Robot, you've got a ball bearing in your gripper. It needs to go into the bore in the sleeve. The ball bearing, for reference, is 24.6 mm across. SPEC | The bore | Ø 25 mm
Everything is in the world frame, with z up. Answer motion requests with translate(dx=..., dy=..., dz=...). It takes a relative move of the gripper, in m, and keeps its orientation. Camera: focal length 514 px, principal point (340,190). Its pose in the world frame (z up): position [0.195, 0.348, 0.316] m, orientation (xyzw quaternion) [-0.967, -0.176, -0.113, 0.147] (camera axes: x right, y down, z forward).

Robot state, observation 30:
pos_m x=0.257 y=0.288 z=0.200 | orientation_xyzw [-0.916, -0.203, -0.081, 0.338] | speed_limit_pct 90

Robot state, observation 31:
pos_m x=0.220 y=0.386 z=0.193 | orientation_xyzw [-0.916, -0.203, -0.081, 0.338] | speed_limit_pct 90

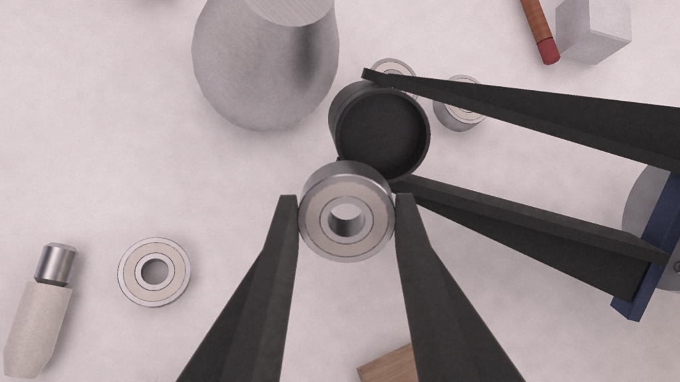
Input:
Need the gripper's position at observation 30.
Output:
x=0.257 y=0.288 z=0.200

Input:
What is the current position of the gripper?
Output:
x=0.220 y=0.386 z=0.193

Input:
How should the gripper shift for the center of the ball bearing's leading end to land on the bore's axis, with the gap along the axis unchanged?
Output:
translate(dx=0.004, dy=0.016, dz=0.010)
